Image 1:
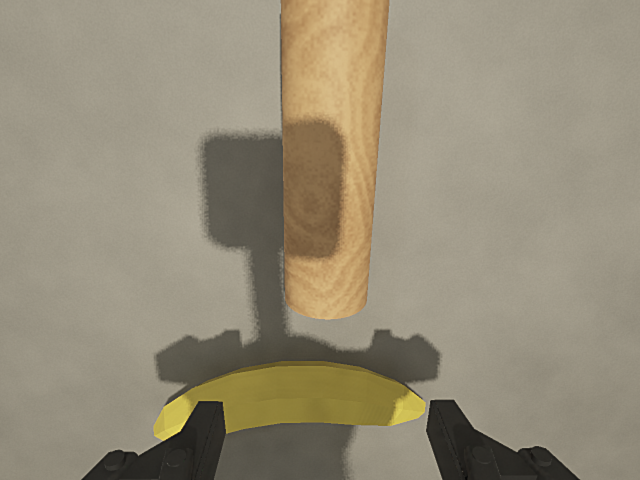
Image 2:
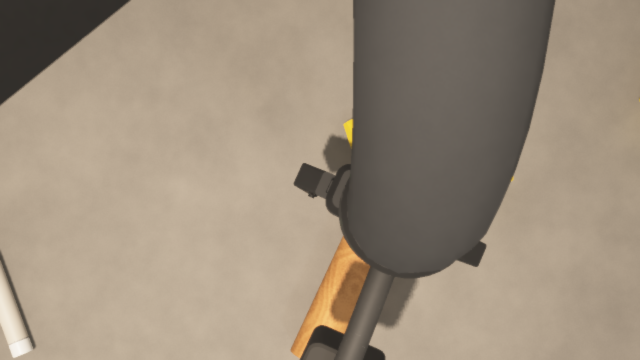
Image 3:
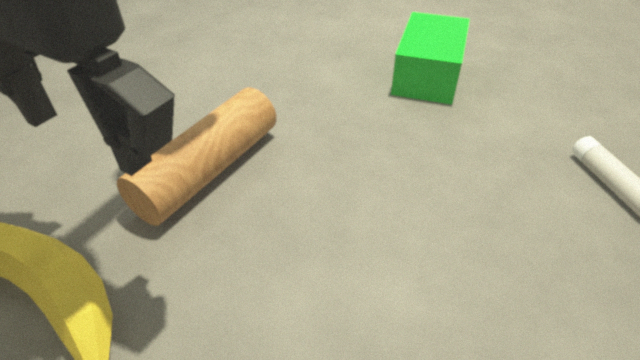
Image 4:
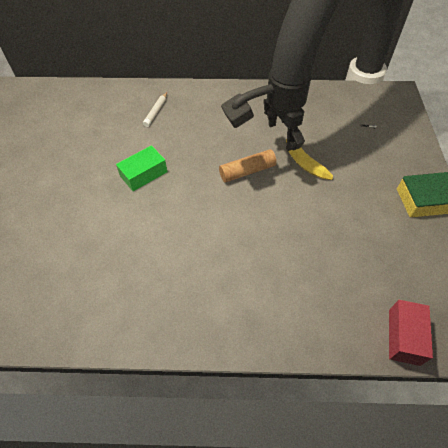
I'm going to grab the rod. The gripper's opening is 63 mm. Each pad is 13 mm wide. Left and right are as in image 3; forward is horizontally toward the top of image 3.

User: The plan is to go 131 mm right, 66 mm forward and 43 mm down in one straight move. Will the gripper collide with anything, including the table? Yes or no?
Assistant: No
